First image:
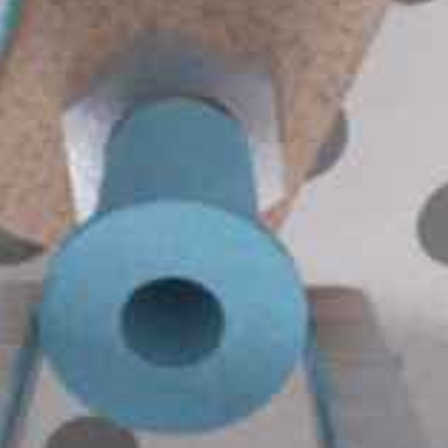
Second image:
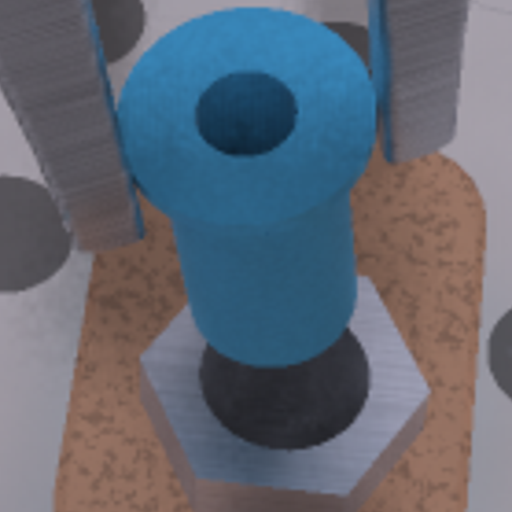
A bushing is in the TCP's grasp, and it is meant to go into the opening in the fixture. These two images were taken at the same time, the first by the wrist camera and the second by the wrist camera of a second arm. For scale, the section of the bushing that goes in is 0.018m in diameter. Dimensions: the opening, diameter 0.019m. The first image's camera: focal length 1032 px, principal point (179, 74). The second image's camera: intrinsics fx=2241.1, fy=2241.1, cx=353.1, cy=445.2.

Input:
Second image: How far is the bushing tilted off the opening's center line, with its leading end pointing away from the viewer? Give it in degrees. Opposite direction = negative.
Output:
2.9
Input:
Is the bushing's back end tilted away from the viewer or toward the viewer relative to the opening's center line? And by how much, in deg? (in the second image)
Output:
2.9° toward
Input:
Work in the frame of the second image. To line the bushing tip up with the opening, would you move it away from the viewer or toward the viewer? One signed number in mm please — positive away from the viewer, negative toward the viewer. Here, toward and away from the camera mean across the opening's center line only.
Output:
-3.1
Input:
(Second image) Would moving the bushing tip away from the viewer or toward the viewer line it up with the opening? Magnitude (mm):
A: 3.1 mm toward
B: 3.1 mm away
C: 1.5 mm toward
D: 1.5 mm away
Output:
A
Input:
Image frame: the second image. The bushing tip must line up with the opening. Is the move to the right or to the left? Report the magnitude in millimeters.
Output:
2.1 mm right
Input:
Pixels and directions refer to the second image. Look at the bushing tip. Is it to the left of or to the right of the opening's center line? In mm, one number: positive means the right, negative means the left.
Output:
-2.1
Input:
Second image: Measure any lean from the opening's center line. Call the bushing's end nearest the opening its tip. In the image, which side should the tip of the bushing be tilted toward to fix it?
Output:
Left
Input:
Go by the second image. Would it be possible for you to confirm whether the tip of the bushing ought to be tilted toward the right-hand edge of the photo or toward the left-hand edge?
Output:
It ought to be tilted toward the left-hand edge.
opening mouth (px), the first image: (175, 157)
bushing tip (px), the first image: (179, 168)
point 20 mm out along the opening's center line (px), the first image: (194, 226)
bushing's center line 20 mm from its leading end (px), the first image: (175, 249)
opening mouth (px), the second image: (285, 374)
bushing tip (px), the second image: (272, 292)
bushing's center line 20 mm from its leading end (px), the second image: (258, 192)
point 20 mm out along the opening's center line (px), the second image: (294, 278)
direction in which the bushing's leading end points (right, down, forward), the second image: [0.04, 0.43, 0.90]
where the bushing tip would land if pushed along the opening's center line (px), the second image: (268, 348)
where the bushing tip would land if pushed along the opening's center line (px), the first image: (169, 131)
